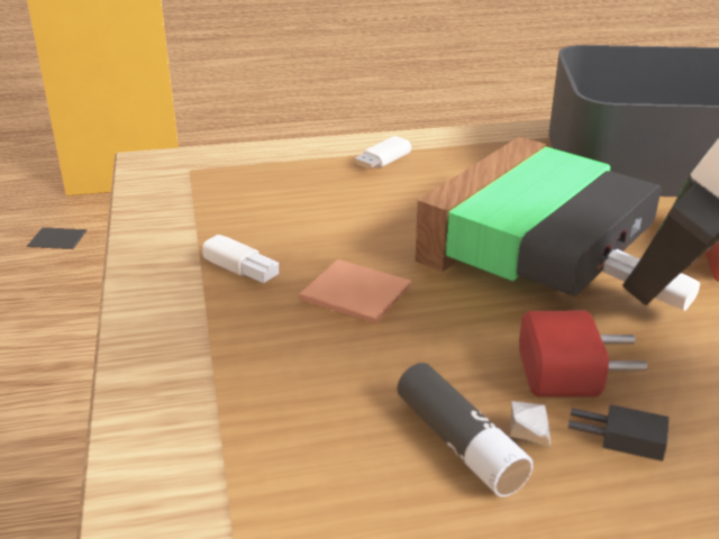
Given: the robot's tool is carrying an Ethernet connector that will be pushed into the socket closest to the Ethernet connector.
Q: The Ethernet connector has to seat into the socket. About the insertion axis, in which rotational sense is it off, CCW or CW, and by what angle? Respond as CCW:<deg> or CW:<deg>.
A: CCW:14
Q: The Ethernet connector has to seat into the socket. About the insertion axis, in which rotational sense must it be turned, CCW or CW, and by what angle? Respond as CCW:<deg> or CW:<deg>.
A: CW:14
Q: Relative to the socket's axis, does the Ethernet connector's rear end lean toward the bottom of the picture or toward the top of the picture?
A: down
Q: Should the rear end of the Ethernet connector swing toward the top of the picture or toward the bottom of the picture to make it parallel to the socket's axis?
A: up
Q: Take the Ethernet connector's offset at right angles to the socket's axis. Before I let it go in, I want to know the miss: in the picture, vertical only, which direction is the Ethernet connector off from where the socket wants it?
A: Down
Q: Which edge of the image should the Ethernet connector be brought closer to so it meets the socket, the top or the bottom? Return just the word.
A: top
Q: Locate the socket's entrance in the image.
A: (604,256)
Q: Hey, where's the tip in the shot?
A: (609,260)
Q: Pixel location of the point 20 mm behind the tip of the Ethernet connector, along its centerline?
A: (646,276)
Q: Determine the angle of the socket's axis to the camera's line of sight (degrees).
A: 73°
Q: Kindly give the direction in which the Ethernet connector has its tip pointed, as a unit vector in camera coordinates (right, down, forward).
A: [-0.75, -0.40, 0.53]
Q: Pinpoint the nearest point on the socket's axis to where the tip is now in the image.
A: (610,258)
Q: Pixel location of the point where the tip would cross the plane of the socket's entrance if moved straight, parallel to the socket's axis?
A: (604,258)
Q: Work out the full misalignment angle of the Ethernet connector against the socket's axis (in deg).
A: 5°
